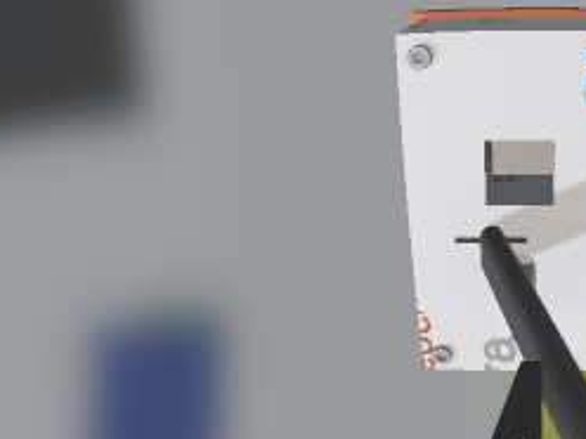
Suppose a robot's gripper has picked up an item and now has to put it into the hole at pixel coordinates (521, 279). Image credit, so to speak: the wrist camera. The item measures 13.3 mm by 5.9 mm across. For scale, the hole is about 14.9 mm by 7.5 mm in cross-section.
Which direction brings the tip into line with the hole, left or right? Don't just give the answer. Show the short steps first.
Tip at (492, 249), hole at (521, 279)
Gap along the axis ≈ 1.1 mm
Pushed straight in, it lands at (492, 248)
Its miss has a component of 32.2 px left
Scale that way ≈ 3.94 px/mm
Offset = 32.2 / 3.94 = 8.2 mm
Answer: right

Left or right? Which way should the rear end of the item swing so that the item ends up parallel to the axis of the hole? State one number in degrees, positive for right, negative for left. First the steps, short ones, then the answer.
Tip at (492, 249)
50 mm back along its center line: (551, 365)
If it were straight, that would be at (474, 367)
The difference has a component of 76.6 px right
At about 5.39 px/mm, that's 76.6 / 5.39 = 14.2 mm
Its rear end leans asin(14.2 / 50) = 16° that way, so its tip points left
Answer: -16

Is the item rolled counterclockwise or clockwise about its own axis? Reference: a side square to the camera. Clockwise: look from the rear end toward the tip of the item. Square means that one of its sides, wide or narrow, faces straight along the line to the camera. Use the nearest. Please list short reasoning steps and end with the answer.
Across its tip, its midline runs from (480, 251) to (503, 248)
Square to the camera, that would run from (481, 255) to (502, 244)
So it's rolled about 22° clockwise
Answer: clockwise

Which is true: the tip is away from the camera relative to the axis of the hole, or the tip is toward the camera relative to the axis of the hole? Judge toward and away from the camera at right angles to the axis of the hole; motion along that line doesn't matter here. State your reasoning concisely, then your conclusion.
Tip at (492, 249), hole at (521, 279)
Gap along the axis ≈ 1.1 mm
Pushed straight in, it lands at (492, 248)
Its miss has a component of 28.7 px toward the camera
Scale that way ≈ 3.51 px/mm
Offset = 28.7 / 3.51 = 8.2 mm
Answer: toward

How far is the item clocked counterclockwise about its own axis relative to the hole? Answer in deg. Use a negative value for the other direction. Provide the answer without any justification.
0
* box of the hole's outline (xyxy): [506, 254, 536, 304]
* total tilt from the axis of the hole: 17°
